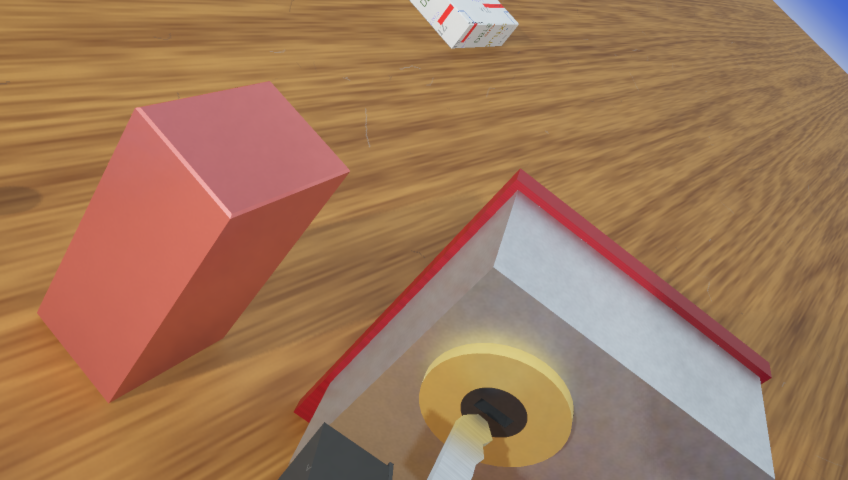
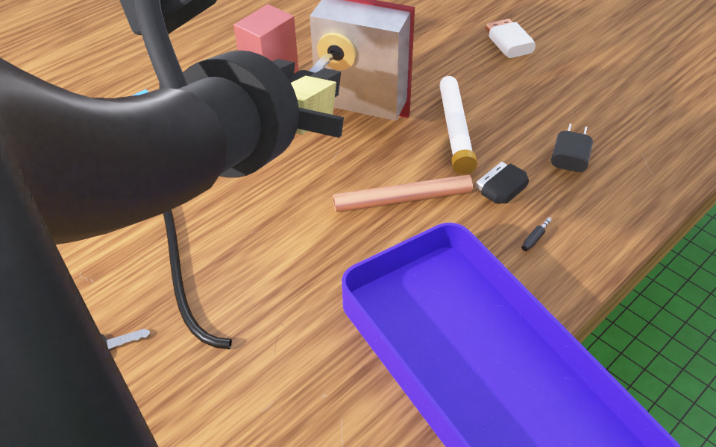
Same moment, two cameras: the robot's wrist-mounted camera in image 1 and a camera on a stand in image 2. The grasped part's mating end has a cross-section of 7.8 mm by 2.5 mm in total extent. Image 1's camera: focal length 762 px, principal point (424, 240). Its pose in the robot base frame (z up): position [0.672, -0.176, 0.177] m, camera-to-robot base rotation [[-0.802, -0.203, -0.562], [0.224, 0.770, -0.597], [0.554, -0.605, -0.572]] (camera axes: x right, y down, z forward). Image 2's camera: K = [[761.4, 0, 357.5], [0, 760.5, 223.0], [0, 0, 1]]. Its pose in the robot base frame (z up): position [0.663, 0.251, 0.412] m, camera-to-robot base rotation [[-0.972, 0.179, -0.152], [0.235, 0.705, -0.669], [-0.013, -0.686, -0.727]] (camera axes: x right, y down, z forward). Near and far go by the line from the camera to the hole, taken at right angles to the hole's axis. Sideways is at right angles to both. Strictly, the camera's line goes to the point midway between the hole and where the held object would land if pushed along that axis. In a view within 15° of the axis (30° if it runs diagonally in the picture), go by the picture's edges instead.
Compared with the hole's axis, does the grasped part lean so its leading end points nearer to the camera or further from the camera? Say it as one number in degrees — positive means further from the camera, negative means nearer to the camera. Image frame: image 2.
-3.7
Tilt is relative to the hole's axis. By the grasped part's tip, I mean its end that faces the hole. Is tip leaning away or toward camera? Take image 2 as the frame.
toward
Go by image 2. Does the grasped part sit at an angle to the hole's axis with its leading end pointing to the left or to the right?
right
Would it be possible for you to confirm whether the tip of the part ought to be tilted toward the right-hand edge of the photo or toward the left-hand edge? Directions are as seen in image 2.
It ought to be tilted toward the left-hand edge.
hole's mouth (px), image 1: (493, 412)
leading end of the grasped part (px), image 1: (479, 420)
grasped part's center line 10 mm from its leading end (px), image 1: (463, 455)
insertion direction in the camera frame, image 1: [0.25, -0.53, 0.81]
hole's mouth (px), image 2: (335, 52)
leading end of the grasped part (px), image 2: (330, 55)
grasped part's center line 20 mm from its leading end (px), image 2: (317, 68)
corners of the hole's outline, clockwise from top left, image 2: (330, 50), (340, 52), (340, 55), (330, 53)
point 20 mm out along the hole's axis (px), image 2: (326, 67)
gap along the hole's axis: 4.4 mm
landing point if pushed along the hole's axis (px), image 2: (332, 52)
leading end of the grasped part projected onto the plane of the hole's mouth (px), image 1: (483, 405)
